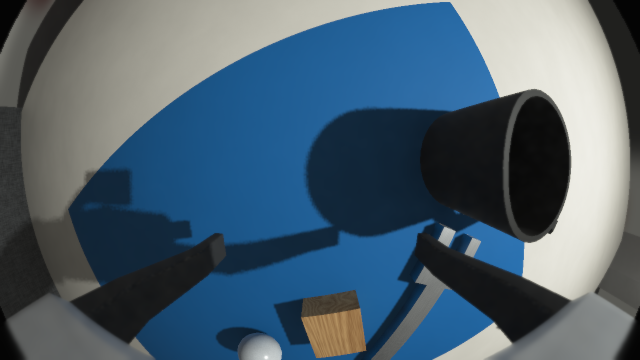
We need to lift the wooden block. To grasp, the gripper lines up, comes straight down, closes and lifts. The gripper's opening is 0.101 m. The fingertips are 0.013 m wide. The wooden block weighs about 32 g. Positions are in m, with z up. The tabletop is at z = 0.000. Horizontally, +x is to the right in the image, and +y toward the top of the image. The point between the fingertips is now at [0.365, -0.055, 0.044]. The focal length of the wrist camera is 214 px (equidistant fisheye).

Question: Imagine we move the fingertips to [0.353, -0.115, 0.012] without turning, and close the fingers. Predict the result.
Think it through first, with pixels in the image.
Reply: Open fingertips: [239, 296] and [371, 299]
Their height above the table: 0.012 m
Way in: clear.
The fingers overlap it by 0.011 m from their tips.
They meet a corner or a slope.
That's too steep for friction to hold.
Answer: It slips out as the fingers close.
